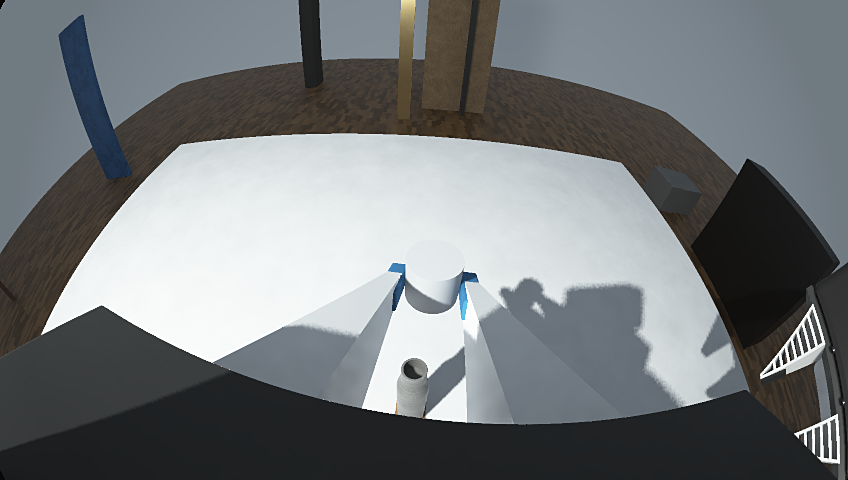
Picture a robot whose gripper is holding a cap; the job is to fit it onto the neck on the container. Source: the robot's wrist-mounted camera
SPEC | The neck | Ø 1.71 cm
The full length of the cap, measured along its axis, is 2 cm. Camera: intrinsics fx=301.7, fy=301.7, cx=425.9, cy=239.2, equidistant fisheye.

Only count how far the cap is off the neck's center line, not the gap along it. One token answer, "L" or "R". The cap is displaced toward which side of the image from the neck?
R
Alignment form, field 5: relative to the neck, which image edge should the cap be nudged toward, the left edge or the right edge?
Left edge
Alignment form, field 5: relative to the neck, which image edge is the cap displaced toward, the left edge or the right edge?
Right edge
